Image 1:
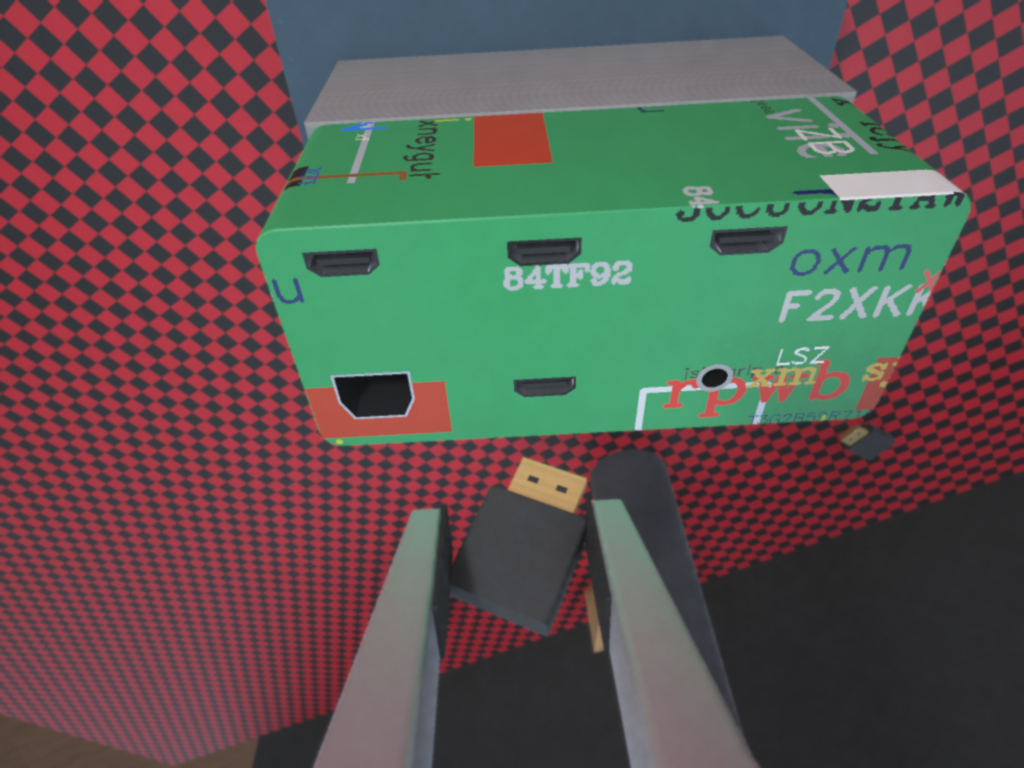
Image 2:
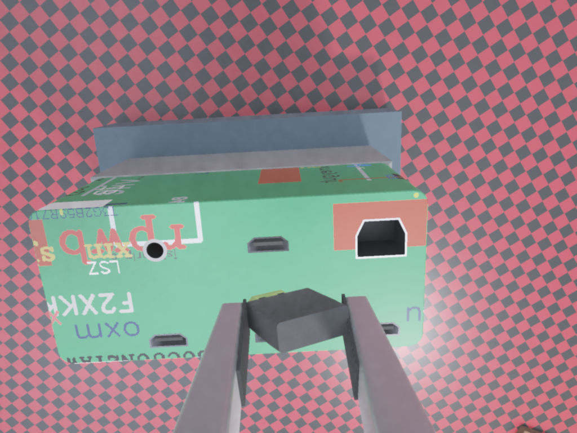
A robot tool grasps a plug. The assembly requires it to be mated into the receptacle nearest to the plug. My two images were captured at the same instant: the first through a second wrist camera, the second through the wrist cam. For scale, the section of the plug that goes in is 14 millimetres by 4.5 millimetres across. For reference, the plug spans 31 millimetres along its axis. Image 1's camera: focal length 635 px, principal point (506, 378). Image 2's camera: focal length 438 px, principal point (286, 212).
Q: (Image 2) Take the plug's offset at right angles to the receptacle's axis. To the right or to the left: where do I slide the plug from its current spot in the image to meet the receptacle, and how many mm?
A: To the left, 1.2 mm
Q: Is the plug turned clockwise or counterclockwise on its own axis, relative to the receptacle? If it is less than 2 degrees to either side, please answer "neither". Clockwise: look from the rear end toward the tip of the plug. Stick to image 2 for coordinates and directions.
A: neither
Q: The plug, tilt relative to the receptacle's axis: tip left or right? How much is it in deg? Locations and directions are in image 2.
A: 23.9 degrees left
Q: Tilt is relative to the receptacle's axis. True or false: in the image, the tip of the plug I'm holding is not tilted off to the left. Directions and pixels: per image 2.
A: False
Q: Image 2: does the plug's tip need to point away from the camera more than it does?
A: no
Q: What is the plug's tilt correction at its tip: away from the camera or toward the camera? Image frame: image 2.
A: The tip needs 14.9° toward the camera.
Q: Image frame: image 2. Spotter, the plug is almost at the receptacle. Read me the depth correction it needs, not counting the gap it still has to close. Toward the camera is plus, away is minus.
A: +6.0 mm
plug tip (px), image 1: (555, 472)
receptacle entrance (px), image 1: (544, 387)
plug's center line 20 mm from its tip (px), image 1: (518, 558)
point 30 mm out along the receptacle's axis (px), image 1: (555, 480)
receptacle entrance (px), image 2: (267, 244)
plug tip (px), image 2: (267, 299)
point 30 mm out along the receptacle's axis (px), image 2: (264, 278)
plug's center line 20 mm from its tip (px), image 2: (295, 317)
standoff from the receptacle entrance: 32.8 mm
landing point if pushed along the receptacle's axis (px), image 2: (269, 259)
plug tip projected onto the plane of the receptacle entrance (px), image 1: (543, 369)
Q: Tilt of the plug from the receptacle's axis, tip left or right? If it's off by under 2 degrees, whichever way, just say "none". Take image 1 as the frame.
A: right
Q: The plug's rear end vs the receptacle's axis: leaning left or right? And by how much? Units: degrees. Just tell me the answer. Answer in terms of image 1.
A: 26.5 degrees left
